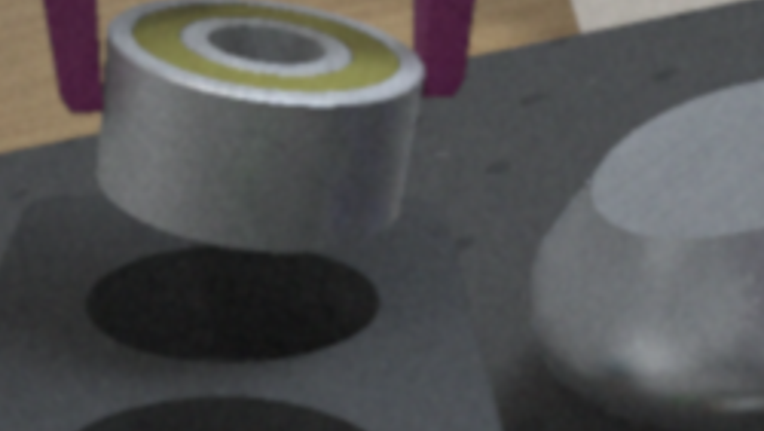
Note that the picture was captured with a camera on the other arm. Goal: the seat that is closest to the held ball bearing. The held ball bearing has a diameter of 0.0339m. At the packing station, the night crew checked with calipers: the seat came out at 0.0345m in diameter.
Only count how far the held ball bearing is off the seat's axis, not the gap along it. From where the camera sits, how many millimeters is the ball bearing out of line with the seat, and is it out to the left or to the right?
2.0 mm, to the right
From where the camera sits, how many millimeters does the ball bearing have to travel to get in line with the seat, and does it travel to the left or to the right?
2.0 mm, to the left
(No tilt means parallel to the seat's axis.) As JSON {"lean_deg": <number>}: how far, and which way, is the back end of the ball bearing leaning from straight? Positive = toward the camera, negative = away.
{"lean_deg": 3.3}
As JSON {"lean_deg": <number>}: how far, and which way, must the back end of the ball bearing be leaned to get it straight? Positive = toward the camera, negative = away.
{"lean_deg": -3.3}
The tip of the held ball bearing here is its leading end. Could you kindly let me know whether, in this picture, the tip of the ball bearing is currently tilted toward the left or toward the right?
The tip is tilted toward the left.
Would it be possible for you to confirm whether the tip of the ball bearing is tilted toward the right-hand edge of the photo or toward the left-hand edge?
It is tilted toward the left-hand edge.
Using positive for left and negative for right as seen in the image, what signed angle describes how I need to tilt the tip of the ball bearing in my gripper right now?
-7.2°
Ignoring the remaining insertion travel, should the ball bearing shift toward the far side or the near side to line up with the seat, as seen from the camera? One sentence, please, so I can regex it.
It should shift toward the far side.
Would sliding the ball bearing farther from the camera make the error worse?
No
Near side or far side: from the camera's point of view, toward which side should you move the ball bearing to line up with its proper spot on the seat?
Far side
